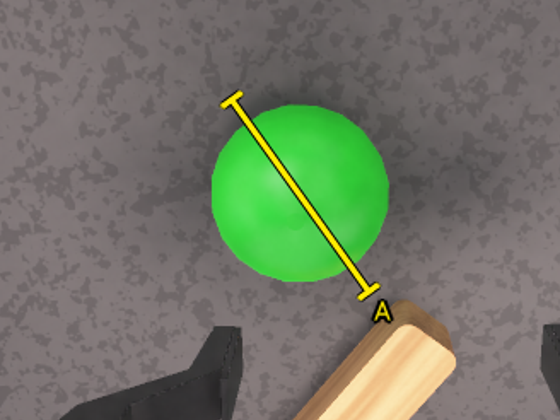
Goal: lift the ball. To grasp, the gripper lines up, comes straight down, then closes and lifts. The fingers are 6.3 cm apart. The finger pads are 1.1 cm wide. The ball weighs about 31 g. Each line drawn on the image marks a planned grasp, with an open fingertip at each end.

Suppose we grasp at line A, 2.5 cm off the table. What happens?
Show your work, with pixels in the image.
Open fingertips: (231, 99) and (368, 291)
Way in: clear.
The fingers overlap it by 2.1 cm from their tips.
Width at the pads: 4.5 cm
Once gripped, the pads press on it about 10° from head-on.
Weight: about 31 g
Center of mass: (300, 193), 0.0 cm horizontally from the middle of where it's gripped
The pads can hold that.
Answer: It's held firmly, and lifts cleanly.
